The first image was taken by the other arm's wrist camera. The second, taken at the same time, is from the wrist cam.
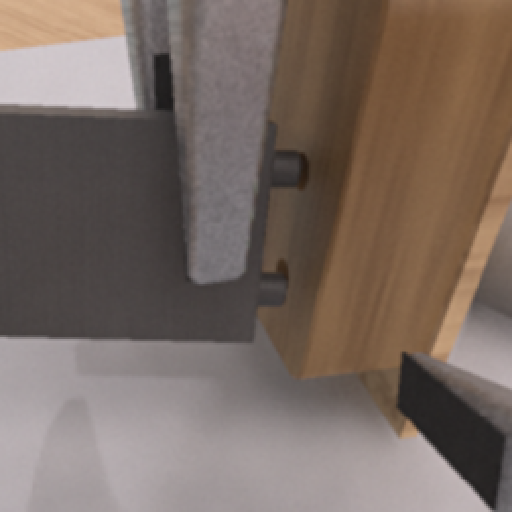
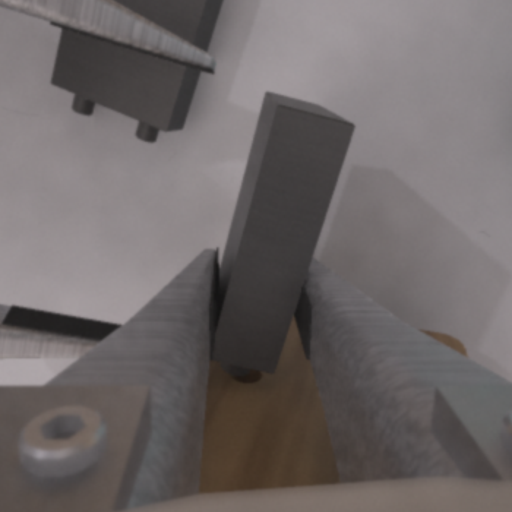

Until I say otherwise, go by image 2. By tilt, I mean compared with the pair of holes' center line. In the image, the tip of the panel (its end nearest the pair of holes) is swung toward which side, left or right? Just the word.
left

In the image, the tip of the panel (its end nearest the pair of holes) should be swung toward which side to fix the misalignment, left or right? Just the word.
right

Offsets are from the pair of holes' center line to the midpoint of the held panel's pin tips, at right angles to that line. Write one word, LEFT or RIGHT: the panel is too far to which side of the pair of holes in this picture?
LEFT

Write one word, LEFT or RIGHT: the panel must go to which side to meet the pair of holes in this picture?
RIGHT

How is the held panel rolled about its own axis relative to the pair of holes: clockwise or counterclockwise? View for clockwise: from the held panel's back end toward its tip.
counterclockwise

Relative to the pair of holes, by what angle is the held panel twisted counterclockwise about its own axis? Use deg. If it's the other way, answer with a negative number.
15

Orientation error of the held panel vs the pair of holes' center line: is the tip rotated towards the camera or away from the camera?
away

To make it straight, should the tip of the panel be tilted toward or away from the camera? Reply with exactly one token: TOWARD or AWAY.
TOWARD

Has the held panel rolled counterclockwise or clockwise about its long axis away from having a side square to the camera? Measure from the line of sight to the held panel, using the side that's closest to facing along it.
counterclockwise

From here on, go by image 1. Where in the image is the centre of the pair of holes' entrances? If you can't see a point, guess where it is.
(291, 226)

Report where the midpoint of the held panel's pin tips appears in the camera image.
(290, 231)

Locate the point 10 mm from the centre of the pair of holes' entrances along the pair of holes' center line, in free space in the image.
(247, 229)

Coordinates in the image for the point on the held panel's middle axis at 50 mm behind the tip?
(46, 224)

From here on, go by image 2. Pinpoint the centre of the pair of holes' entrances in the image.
(257, 350)

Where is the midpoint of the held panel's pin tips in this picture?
(234, 341)

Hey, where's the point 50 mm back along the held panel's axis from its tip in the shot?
(287, 158)

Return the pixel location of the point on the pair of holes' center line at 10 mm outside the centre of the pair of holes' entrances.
(260, 316)

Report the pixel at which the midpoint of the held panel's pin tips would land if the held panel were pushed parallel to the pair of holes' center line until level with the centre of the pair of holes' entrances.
(234, 350)

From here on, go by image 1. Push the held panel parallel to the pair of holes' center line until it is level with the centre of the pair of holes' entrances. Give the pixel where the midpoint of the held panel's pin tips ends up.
(303, 230)
